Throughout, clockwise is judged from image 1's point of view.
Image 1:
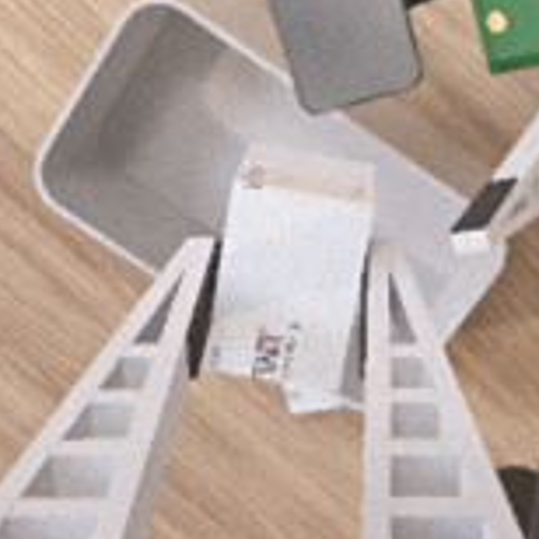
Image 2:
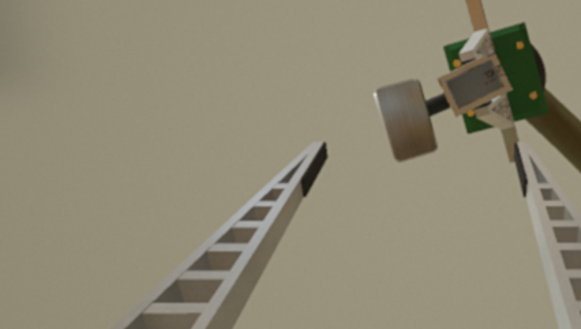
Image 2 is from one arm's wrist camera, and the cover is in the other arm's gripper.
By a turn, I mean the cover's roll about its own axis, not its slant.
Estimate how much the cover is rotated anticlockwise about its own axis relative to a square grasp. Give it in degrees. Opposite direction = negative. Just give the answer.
-10.7
